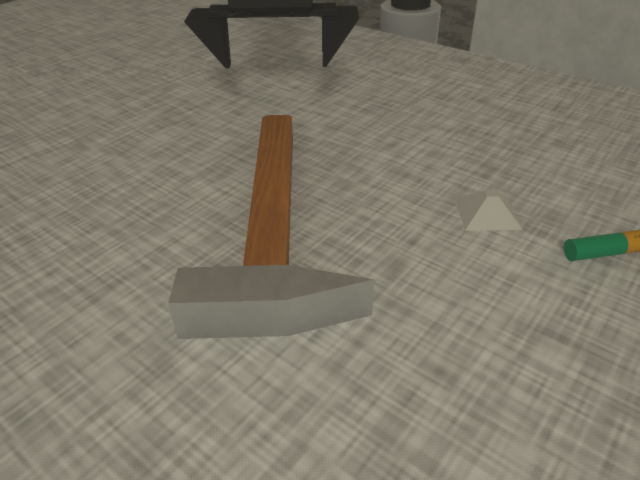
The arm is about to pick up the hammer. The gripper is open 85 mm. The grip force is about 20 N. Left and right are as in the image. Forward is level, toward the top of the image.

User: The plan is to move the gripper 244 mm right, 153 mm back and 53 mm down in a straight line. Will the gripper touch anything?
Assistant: No
